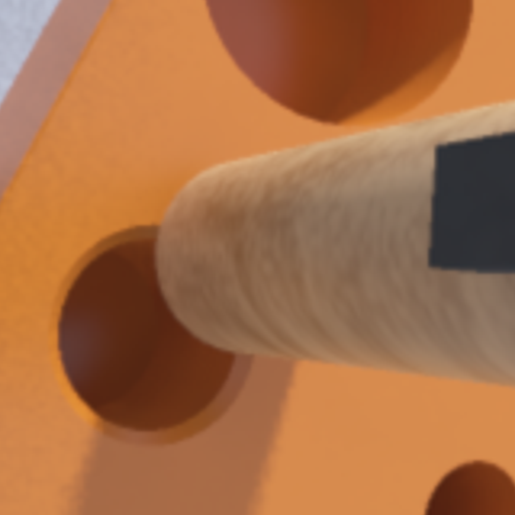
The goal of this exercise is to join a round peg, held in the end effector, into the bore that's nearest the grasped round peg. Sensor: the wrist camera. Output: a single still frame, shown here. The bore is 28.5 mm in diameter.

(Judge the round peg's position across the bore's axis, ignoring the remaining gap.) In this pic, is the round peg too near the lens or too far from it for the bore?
Too far

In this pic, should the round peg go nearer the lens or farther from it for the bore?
Nearer

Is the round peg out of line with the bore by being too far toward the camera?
No

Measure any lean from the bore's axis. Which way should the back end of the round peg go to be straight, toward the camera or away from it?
Away from the camera, by 3.5°.

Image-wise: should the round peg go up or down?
Down
